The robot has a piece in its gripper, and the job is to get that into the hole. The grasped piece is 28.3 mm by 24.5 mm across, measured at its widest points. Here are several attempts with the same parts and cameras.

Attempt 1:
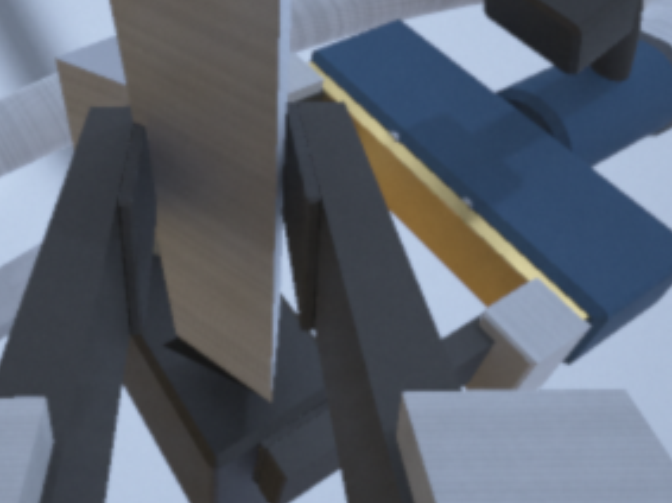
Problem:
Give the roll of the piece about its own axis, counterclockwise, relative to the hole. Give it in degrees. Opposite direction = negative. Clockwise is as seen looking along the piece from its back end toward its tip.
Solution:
-10
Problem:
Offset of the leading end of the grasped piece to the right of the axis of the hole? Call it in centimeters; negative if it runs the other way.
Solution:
0.35
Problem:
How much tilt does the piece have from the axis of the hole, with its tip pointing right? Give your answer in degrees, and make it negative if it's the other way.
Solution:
3
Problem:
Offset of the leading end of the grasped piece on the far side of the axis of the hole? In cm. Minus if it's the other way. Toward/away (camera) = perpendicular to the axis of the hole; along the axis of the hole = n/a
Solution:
-0.55
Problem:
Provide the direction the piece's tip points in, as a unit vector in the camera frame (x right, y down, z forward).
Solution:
[0.06, 0.65, 0.76]

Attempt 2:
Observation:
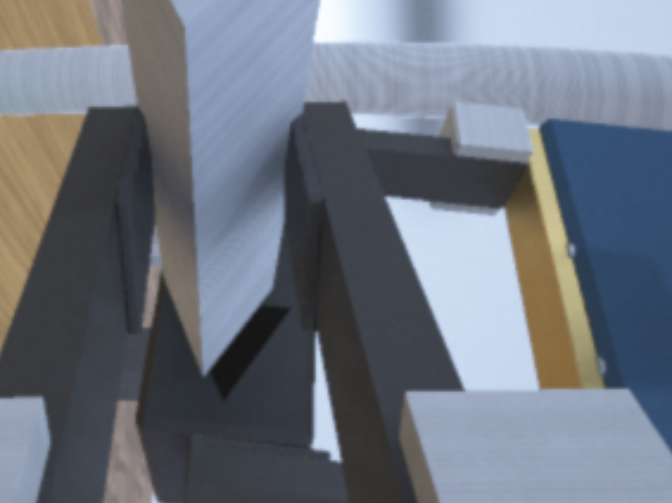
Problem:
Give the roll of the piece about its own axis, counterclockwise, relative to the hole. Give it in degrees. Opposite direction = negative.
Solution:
-2
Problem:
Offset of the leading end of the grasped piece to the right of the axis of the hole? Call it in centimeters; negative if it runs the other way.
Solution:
-0.42
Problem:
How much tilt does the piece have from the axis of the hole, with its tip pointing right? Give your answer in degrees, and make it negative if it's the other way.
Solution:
-1
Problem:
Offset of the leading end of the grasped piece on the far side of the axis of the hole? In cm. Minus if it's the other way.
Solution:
0.48
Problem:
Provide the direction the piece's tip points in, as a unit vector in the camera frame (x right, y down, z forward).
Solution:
[0.01, 0.55, 0.84]

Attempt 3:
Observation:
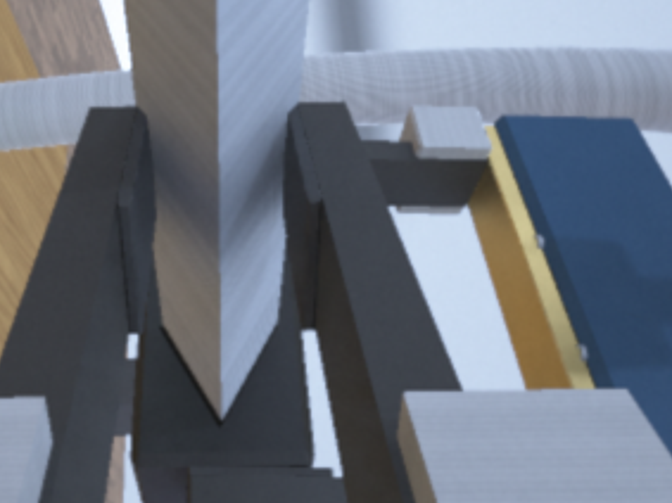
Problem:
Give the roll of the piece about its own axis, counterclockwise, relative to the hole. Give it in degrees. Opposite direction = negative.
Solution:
0
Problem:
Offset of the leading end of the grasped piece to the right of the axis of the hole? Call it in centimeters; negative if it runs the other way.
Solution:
0.05
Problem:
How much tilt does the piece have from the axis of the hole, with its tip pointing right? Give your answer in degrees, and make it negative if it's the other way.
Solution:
0
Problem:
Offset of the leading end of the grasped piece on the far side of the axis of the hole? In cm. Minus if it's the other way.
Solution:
-0.01
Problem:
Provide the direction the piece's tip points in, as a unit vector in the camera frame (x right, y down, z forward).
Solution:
[0.02, 0.68, 0.73]

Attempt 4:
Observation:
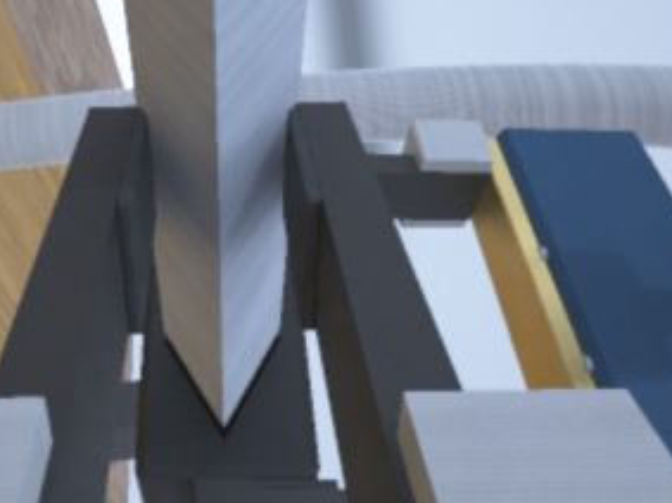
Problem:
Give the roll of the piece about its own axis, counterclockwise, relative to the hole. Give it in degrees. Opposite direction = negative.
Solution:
0
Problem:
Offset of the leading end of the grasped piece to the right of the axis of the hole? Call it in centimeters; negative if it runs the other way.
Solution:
0.00
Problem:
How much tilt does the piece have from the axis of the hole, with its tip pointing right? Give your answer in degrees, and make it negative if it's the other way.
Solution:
0
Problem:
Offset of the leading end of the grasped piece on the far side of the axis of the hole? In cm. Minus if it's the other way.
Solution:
0.00
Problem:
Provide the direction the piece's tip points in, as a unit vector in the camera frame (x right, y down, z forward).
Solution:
[0.03, 0.70, 0.71]
